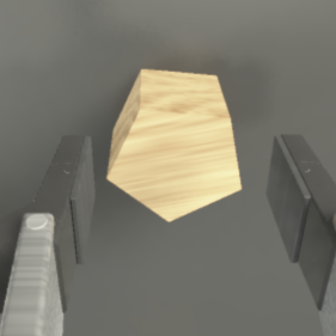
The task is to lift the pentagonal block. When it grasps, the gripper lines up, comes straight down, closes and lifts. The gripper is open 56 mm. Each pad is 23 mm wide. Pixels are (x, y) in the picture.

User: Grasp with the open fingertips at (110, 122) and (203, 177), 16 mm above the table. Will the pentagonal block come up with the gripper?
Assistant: Yes
